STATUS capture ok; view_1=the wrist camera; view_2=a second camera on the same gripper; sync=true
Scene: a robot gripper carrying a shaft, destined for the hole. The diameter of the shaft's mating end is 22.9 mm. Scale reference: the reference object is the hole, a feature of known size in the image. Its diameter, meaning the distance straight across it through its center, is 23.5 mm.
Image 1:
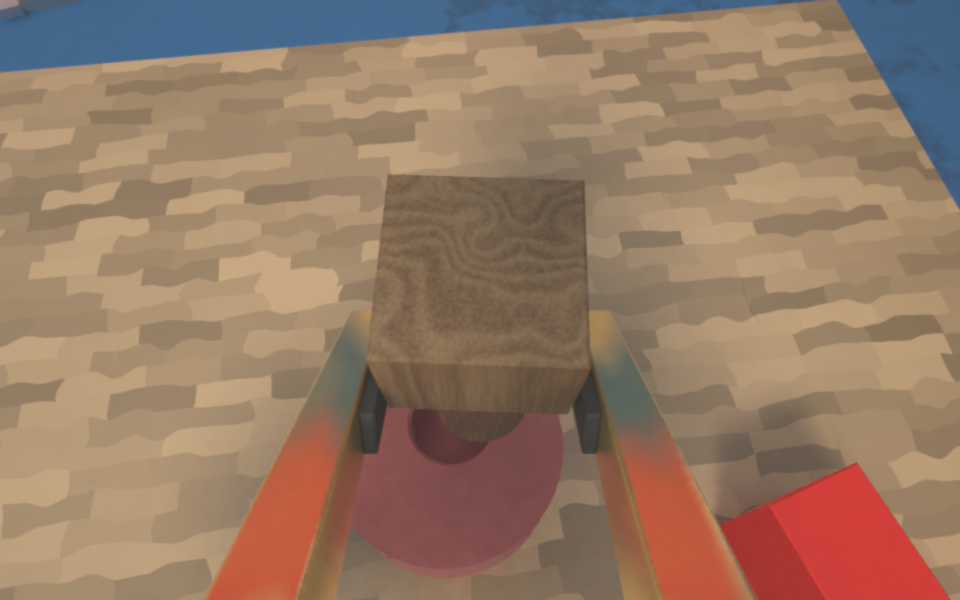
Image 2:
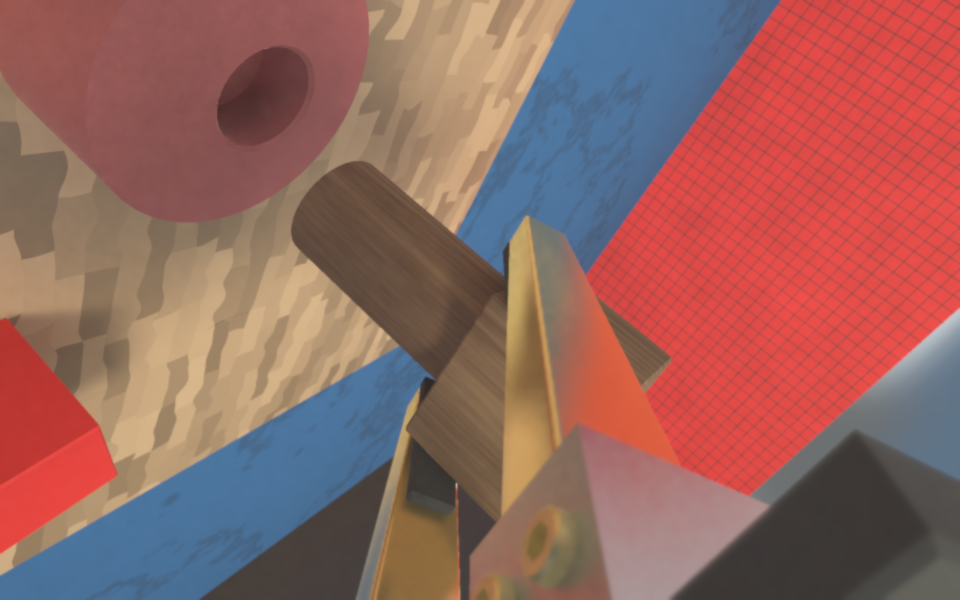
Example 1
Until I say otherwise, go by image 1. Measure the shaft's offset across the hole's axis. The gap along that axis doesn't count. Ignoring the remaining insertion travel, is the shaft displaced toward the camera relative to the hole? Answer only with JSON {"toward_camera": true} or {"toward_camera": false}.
{"toward_camera": true}
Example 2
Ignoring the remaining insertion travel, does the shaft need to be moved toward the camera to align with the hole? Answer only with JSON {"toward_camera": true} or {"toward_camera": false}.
{"toward_camera": false}
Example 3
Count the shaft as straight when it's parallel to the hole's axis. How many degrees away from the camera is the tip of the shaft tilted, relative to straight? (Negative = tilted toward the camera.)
3°
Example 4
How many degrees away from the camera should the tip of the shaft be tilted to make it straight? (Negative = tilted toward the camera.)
-3°
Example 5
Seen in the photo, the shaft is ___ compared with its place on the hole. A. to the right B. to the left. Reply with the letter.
A
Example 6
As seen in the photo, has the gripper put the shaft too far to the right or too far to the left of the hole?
It has put it too far to the right.
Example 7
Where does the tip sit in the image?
[481, 394]
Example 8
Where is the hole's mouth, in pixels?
[452, 421]
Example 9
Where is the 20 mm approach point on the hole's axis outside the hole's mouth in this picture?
[450, 398]
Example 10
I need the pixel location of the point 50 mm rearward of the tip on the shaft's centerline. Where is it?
[481, 314]
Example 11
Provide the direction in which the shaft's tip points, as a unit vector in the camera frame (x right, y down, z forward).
[0.00, 0.41, 0.91]
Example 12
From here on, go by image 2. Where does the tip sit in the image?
[337, 208]
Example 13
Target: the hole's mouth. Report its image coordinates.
[268, 101]
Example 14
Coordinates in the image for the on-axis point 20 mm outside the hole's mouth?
[331, 154]
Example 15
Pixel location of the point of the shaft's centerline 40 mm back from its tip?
[477, 334]
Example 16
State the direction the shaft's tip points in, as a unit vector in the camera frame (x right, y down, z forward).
[-0.72, -0.63, 0.31]
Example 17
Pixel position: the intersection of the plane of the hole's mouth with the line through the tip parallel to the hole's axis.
[250, 133]
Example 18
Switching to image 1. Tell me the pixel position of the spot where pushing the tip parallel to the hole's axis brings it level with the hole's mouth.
[480, 427]
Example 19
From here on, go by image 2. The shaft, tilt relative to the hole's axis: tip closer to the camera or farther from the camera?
Farther
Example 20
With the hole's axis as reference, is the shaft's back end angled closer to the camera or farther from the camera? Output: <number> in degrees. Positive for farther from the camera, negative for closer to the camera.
-3
